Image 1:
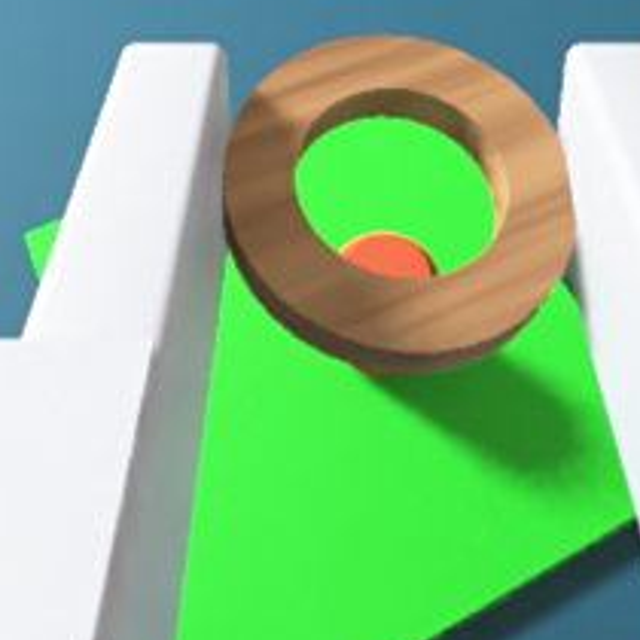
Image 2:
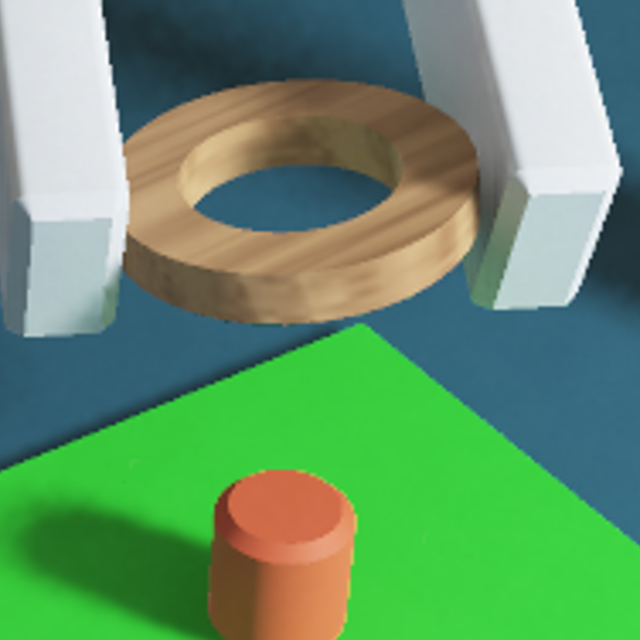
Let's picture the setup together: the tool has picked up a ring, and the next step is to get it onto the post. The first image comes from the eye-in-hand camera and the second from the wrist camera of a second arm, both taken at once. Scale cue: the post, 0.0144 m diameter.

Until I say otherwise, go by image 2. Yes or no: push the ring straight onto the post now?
No. Swing the ring's tail end 8° right and 2° to the near side, pivoting on its leading end. Move the ring 8.0 mm to the near side. Then push it straight on.
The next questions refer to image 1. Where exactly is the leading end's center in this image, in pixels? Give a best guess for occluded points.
(393, 205)
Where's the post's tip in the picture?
(385, 275)
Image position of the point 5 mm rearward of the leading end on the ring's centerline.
(401, 180)
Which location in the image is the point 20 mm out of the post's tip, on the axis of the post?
(391, 188)
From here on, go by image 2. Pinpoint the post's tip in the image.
(285, 505)
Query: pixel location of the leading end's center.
(294, 222)
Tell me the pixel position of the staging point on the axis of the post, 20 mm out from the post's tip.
(298, 349)
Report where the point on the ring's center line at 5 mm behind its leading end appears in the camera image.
(291, 178)
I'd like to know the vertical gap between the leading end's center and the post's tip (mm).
29.3 mm
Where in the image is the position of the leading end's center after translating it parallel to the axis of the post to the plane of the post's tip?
(275, 454)
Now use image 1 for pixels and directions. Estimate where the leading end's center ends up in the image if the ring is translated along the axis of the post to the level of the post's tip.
(384, 334)
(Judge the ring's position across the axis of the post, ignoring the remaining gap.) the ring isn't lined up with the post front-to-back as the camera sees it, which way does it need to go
back, away from the camera
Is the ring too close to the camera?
Yes.
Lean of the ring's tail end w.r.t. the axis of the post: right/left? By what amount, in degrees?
Right, 7°
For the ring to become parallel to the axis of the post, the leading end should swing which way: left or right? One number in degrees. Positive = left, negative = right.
-7
